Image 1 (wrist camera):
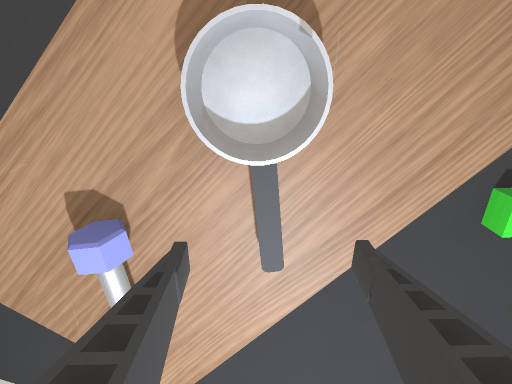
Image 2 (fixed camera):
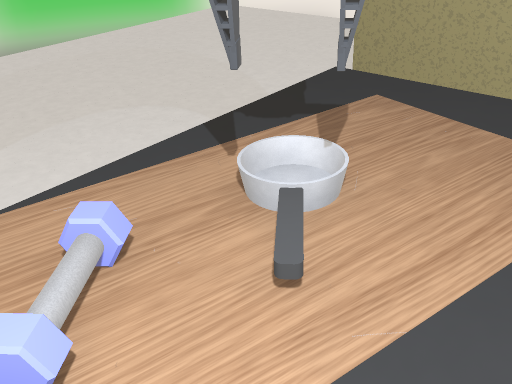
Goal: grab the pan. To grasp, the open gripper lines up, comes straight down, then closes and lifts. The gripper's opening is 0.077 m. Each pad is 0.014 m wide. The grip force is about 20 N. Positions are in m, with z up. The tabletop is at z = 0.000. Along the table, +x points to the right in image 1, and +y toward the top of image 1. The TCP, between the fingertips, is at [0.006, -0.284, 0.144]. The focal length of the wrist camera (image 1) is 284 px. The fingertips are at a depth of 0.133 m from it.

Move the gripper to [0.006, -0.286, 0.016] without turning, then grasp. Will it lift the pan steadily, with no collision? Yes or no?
Yes

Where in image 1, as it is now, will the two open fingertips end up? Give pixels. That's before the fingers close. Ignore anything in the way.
[218, 170] and [305, 170]

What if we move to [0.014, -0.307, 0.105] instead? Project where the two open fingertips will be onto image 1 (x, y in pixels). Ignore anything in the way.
[217, 249] and [340, 247]

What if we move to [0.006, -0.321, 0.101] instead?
[207, 263] and [323, 262]

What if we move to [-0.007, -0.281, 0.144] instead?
[161, 251] and [327, 249]

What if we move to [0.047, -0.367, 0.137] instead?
[272, 362] and [397, 359]

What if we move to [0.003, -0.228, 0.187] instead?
[123, 174] and [426, 173]

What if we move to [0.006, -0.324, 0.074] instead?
[212, 244] and [314, 243]

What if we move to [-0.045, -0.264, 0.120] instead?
[94, 197] and [245, 196]

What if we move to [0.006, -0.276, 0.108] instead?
[201, 206] and [335, 205]
